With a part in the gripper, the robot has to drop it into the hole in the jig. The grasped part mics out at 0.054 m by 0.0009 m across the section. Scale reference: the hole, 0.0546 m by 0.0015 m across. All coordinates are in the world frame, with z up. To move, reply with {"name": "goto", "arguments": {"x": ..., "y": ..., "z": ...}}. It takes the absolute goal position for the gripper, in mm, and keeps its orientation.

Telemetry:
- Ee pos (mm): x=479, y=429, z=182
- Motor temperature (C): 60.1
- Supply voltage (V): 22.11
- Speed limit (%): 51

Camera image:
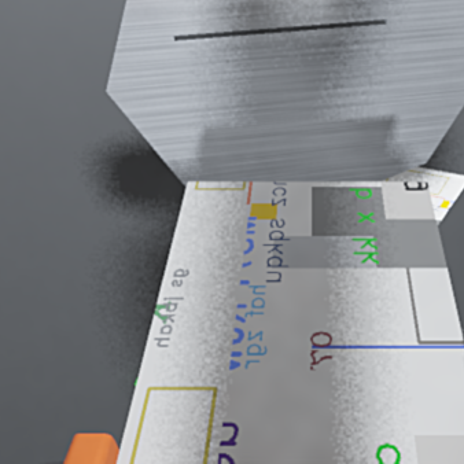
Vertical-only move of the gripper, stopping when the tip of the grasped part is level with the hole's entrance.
{"name": "goto", "arguments": {"x": 479, "y": 429, "z": 145}}
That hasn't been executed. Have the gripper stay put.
{"name": "goto", "arguments": {"x": 479, "y": 429, "z": 182}}
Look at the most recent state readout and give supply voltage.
22.11 V
